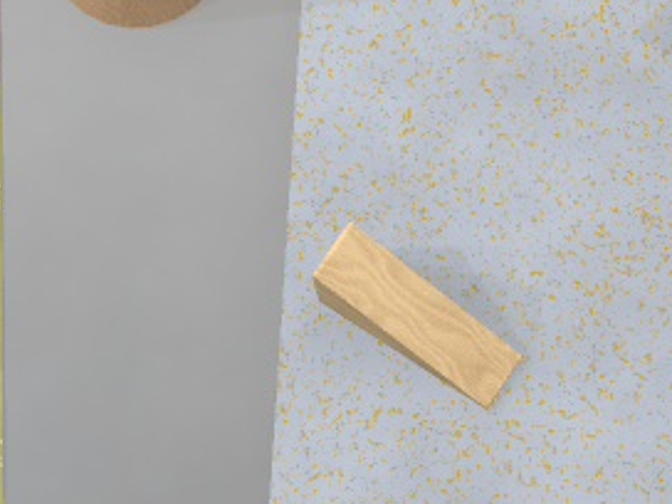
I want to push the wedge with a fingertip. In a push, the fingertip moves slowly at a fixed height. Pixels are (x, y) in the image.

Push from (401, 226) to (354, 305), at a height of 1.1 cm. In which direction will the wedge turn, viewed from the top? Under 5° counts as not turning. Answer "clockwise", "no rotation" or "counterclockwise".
counterclockwise
